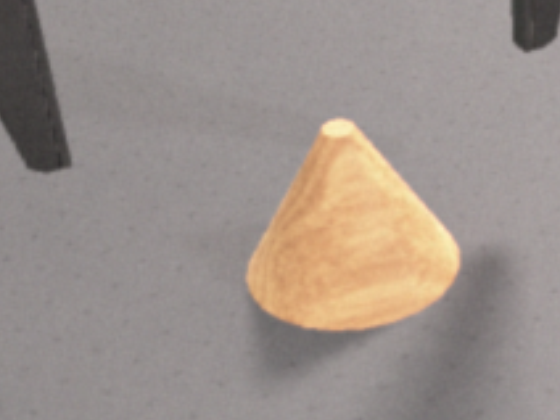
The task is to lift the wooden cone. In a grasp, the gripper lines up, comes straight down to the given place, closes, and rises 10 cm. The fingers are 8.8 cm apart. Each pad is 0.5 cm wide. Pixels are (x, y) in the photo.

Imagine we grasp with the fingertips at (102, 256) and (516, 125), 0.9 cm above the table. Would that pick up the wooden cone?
No.
